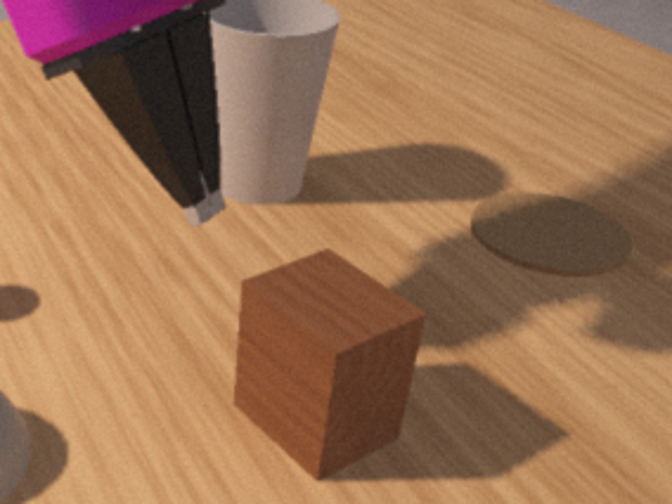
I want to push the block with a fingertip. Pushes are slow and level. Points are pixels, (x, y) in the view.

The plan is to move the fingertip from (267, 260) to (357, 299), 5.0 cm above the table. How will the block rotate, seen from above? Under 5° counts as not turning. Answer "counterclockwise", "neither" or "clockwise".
clockwise
